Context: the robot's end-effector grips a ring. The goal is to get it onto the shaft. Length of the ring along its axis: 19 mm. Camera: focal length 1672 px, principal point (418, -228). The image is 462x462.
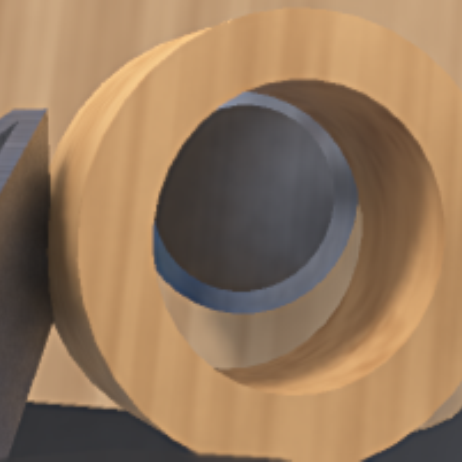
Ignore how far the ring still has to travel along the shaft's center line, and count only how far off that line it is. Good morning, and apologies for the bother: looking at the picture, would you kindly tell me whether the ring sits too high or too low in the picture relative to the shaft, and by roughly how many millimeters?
Too low, by 2.2 mm
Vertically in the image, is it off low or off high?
Low
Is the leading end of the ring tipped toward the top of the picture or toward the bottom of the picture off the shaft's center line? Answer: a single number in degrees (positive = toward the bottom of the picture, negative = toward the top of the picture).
1
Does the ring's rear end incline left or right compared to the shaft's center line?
Right
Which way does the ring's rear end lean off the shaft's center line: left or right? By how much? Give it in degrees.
Right, 20 degrees
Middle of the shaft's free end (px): (243, 197)
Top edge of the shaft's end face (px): (245, 104)
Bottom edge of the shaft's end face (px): (241, 291)
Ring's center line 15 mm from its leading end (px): (288, 232)
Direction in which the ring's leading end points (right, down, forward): [-0.36, 0.22, 0.91]
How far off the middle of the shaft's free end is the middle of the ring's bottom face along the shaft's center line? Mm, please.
Unclear when looking along the axis: probably 0 to 16 mm. A side view would settle it.
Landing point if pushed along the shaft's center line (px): (243, 223)
